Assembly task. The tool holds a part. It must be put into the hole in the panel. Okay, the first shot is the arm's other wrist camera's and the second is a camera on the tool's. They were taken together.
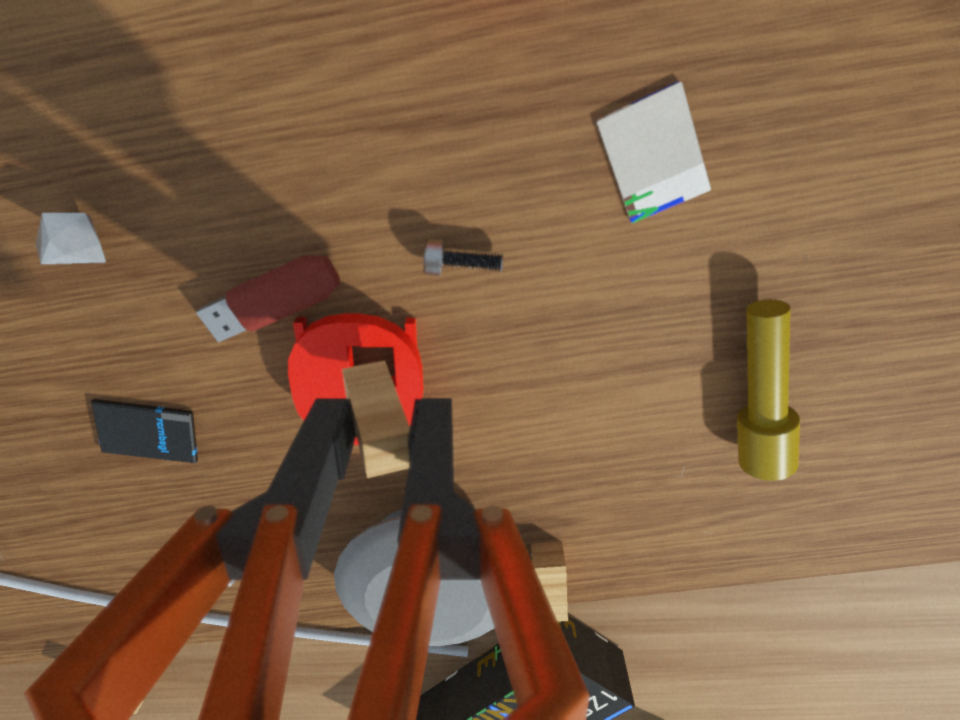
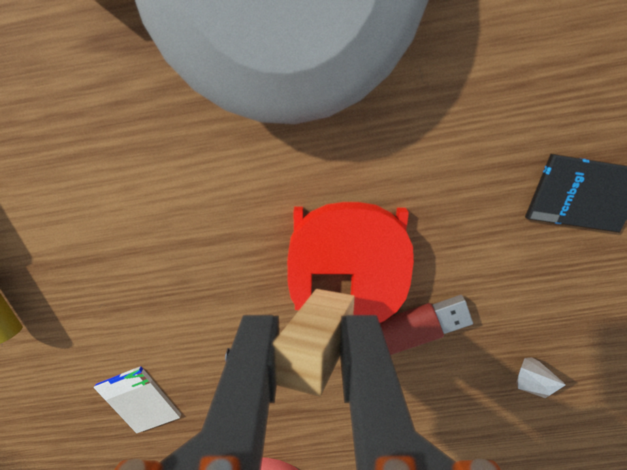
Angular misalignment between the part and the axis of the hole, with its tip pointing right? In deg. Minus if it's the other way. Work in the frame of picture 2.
18.9
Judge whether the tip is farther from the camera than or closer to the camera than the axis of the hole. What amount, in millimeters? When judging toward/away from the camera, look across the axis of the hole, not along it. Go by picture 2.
0.6 mm farther
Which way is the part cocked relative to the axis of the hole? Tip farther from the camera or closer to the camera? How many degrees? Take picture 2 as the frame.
8.5° farther
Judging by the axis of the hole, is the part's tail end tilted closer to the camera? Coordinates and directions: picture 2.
Yes
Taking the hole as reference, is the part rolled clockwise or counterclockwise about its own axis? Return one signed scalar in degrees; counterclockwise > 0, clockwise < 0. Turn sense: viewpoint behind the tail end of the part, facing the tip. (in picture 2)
0.6
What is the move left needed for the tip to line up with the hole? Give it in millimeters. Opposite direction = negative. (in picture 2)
0.2
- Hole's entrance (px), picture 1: [371, 366]
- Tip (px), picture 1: [365, 381]
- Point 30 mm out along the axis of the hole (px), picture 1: [355, 420]
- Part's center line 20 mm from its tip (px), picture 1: [378, 422]
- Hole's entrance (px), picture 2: [332, 292]
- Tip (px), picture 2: [334, 309]
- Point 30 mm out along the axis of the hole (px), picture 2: [336, 349]
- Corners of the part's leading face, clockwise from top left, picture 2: [316, 289], [354, 295], [352, 330], [315, 323]
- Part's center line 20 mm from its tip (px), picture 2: [314, 341]
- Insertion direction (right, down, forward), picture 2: [0.00, -0.41, 0.91]
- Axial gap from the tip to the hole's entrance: 9.9 mm
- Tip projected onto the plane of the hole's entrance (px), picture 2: [332, 293]
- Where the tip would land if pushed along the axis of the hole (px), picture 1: [370, 365]
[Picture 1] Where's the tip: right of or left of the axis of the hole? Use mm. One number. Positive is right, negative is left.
-0.4
